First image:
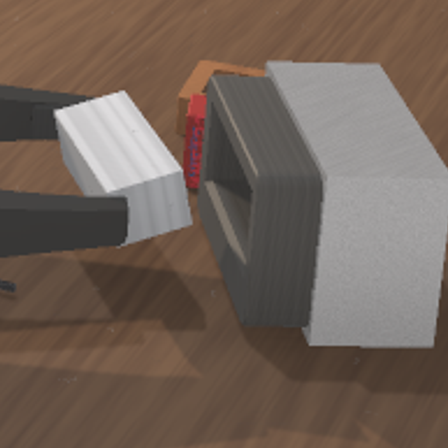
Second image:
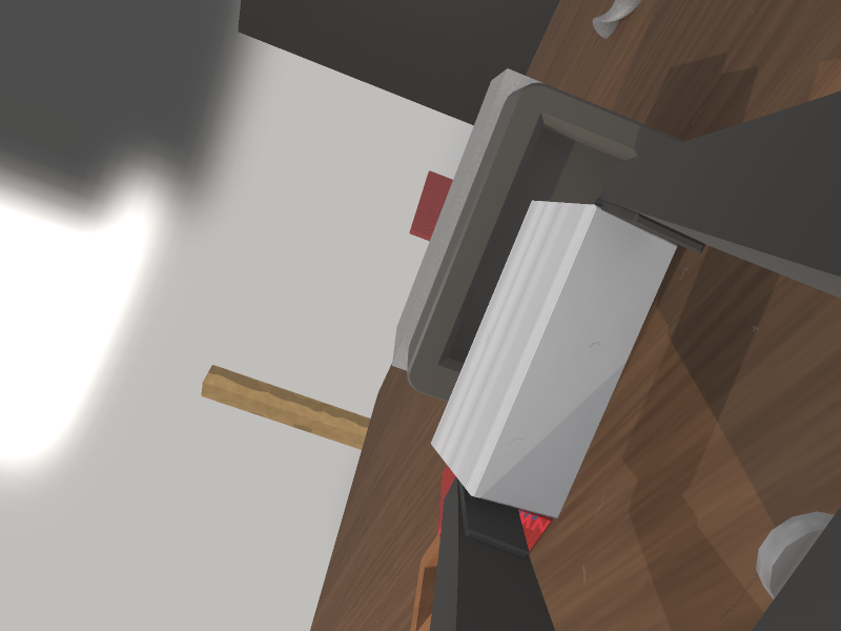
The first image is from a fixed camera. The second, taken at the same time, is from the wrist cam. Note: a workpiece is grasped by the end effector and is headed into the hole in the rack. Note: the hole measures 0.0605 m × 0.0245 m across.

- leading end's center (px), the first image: (157,155)
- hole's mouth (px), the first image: (227,186)
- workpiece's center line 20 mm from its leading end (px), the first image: (96,173)
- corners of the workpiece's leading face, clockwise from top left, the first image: (124,90), (183,169), (192,224), (134,141)
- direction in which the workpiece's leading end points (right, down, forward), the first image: [0.96, -0.26, 0.14]
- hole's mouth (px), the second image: (541,266)
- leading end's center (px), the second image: (517,338)
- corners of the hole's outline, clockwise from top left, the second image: (545,123), (643,163), (537,392), (447,360)
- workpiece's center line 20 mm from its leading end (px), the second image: (564,364)
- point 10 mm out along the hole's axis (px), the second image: (549,275)
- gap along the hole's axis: 19.4 mm
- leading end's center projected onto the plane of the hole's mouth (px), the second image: (505,313)
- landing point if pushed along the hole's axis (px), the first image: (219,156)

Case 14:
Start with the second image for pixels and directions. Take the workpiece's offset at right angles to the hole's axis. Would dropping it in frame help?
No

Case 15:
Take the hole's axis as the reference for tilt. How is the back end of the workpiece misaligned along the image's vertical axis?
Tilted up

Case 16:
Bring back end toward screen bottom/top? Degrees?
Toward screen bottom, 4°

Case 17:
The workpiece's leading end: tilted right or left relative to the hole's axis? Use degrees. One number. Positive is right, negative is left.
-17

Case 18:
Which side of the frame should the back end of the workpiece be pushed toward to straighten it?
Left

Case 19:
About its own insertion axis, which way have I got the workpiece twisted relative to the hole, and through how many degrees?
Clockwise, through 3 degrees.

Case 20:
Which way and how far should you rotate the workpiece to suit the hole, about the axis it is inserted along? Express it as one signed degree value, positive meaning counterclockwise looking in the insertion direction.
+3°

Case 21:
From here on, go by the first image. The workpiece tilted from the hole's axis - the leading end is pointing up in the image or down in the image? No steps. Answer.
up

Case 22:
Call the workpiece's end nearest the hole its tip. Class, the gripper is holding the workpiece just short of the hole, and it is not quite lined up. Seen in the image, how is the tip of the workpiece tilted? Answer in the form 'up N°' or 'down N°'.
up 17°
